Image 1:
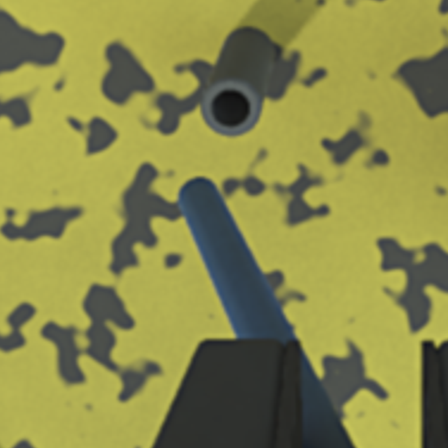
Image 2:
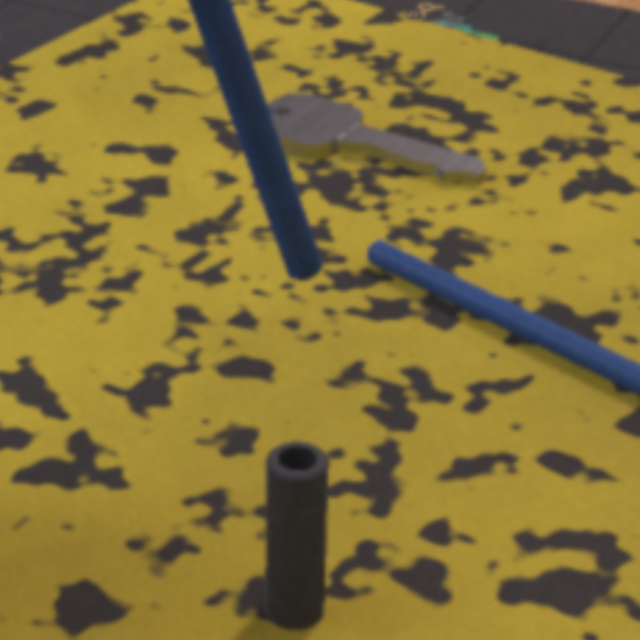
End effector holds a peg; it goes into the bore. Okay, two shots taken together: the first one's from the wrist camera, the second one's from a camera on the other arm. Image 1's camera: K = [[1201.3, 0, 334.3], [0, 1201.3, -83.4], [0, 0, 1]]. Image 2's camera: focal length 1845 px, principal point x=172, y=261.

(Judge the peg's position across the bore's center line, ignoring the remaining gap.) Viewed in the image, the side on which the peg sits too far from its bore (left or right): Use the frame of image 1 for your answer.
Left

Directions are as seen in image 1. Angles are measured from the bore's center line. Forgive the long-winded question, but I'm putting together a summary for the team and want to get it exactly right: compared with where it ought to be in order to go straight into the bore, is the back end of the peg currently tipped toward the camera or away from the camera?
Toward
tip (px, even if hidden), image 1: x=197, y=194
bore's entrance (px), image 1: x=230, y=108
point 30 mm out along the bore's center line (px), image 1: x=200, y=202
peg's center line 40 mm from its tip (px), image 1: x=291, y=389
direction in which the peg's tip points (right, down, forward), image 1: [-0.29, -0.15, 0.95]
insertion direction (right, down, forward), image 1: [0.02, -0.17, 0.98]
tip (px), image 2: x=306, y=272
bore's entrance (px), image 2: x=297, y=458
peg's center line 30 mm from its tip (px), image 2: x=231, y=63
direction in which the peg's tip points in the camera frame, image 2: [0.32, 0.79, 0.53]
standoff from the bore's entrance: 27.8 mm
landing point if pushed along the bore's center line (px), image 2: x=302, y=457
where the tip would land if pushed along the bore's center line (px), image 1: x=225, y=108
